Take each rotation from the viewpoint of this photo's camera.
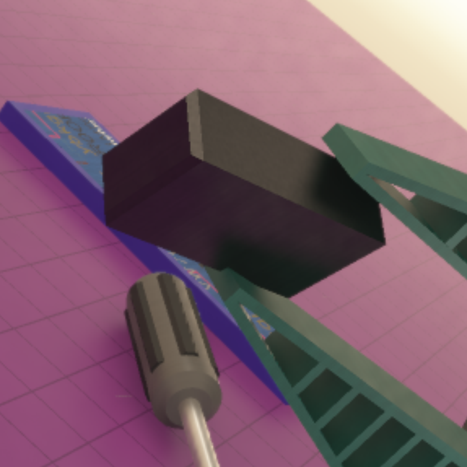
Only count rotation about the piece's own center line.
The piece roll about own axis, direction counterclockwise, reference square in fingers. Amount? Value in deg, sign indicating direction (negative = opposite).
-26
